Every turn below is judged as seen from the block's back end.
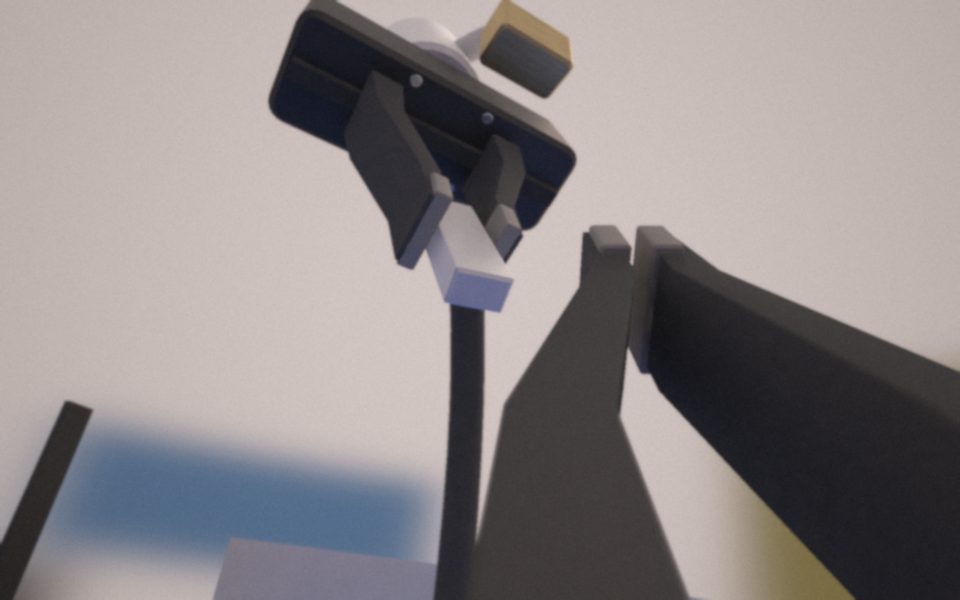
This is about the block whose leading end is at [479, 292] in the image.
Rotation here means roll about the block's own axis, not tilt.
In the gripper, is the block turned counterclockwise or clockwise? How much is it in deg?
10° clockwise
